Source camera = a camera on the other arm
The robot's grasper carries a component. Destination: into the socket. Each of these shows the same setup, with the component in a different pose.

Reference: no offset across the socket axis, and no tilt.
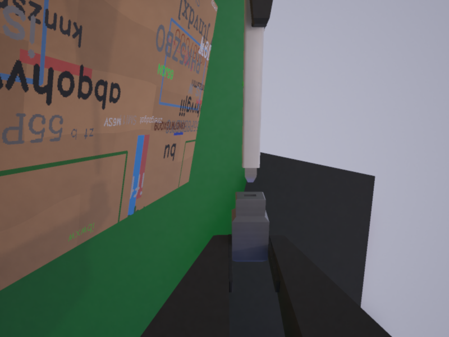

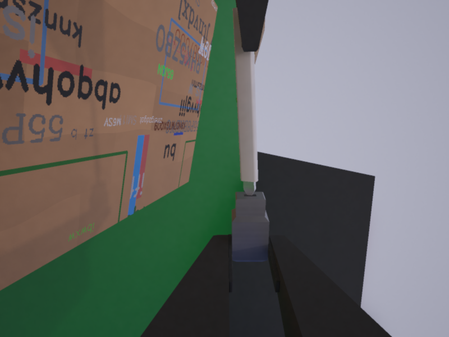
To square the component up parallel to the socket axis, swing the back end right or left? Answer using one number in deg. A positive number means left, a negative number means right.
-3
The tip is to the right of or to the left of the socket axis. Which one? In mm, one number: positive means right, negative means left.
-0.1
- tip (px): (249, 194)
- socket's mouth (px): (250, 195)
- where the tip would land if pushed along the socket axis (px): (249, 195)
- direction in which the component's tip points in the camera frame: [0.06, 0.96, 0.29]

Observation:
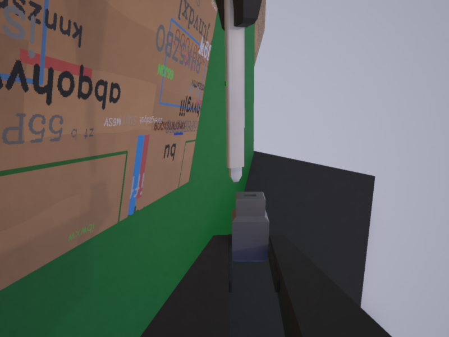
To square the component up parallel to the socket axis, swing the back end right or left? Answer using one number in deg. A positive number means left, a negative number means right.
-1
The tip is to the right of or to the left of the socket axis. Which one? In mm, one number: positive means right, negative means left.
-5.8
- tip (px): (235, 181)
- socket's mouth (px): (250, 195)
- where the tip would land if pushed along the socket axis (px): (235, 195)
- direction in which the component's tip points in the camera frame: [0.01, 0.96, 0.27]

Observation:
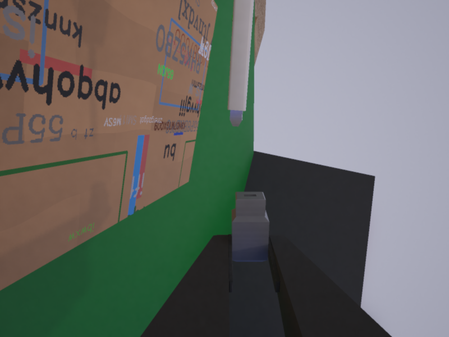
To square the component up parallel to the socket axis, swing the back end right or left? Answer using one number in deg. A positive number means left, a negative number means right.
3
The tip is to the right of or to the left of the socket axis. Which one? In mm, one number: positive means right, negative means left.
-6.1
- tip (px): (235, 126)
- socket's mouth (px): (250, 195)
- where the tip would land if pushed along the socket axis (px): (235, 193)
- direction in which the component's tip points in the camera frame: [-0.06, 0.95, 0.30]

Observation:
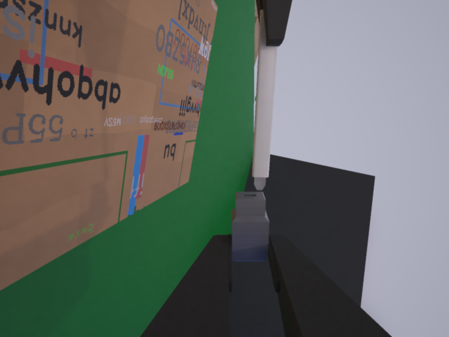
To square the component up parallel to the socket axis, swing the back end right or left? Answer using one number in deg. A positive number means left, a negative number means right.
1
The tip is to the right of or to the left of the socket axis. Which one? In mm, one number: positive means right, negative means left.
3.7
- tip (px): (259, 189)
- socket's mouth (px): (250, 195)
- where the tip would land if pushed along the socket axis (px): (259, 190)
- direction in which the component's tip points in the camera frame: [-0.02, 0.95, 0.31]

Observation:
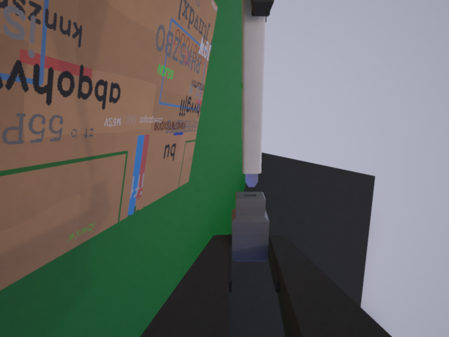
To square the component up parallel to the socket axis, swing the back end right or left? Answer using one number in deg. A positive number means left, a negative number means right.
-1
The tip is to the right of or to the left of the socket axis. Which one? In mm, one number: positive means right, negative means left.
0.5
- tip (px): (251, 186)
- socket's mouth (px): (250, 195)
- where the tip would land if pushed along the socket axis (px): (251, 201)
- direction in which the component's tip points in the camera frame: [0.03, 0.90, 0.44]

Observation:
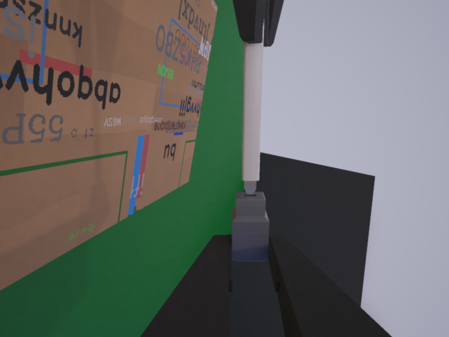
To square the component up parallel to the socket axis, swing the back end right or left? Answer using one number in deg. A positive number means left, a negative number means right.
0
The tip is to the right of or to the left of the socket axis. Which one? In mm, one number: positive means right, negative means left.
0.0
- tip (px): (250, 194)
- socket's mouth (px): (250, 195)
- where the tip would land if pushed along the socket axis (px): (250, 195)
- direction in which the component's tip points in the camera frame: [0.00, 0.96, 0.28]

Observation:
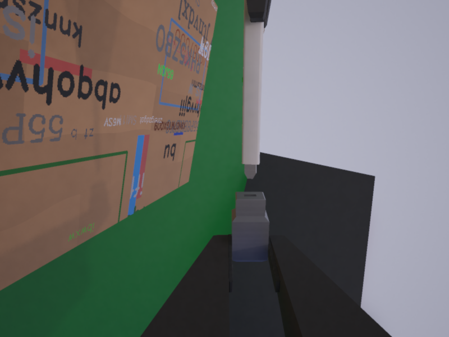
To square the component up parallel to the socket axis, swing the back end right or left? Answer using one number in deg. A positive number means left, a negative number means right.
0
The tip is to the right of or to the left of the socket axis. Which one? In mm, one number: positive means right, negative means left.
-0.1
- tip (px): (250, 178)
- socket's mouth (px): (250, 195)
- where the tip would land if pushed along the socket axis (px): (249, 195)
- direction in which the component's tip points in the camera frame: [0.00, 0.96, 0.28]
